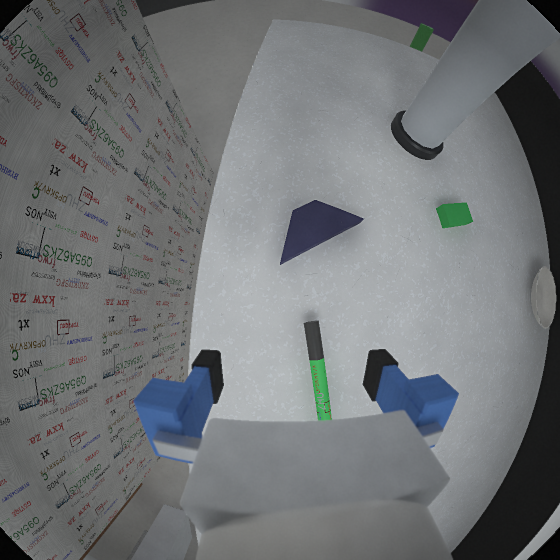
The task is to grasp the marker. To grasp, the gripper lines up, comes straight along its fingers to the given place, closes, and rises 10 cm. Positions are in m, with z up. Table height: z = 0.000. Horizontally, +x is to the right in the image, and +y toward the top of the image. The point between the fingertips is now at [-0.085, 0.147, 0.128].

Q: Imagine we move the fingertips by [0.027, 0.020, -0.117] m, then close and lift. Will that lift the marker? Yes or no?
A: Yes

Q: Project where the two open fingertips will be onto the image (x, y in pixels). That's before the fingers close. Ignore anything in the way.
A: [274, 318] and [349, 318]

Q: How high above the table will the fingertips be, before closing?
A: 0.011 m

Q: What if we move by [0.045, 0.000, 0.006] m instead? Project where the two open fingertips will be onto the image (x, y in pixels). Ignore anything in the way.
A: [307, 373] and [434, 361]

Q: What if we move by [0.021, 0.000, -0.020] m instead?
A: [263, 361] and [383, 357]

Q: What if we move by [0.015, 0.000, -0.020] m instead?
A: [253, 361] and [374, 358]

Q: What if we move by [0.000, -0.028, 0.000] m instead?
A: [225, 414] and [361, 412]
